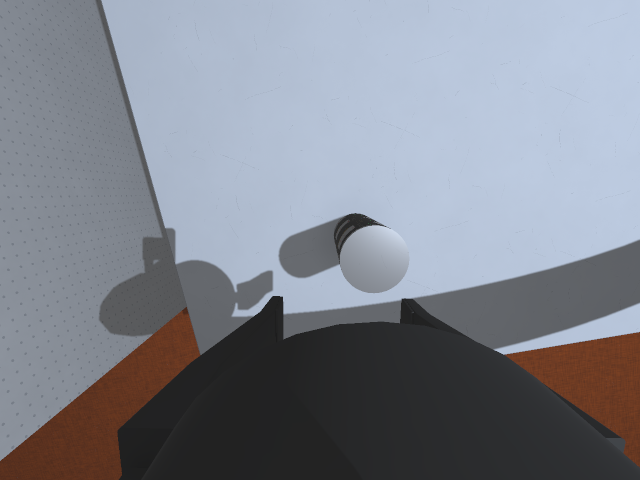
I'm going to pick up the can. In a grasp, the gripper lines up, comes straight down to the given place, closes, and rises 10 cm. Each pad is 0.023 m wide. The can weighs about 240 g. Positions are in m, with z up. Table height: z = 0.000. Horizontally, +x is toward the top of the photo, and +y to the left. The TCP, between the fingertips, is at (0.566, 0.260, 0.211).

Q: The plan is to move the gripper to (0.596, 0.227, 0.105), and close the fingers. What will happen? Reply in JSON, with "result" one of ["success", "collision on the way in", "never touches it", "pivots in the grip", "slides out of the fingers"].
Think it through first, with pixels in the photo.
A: Open fingertips: (338, 231) and (407, 232)
Their height above the table: 0.105 m
Way in: clear.
The fingers overlap it by 0.029 m from their tips.
Width at the pads: 0.051 m
Once gripped, the pads press on it about 15° from head-on.
Weight: about 240 g
Center of mass: (362, 244), 0.018 m horizontally from the middle of where it's gripped
The pads can hold that.
Answer: {"result": "success"}

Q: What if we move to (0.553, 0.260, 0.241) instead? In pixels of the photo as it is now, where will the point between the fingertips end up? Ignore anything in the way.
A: (345, 381)

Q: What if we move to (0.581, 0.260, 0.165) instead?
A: (337, 267)

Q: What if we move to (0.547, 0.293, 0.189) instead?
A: (284, 332)

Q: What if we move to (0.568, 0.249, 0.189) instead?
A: (357, 299)

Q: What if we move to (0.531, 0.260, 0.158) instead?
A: (336, 333)

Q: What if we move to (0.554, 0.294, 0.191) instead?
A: (280, 322)

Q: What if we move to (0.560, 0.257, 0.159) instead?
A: (341, 294)

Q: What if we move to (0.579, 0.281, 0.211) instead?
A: (300, 294)
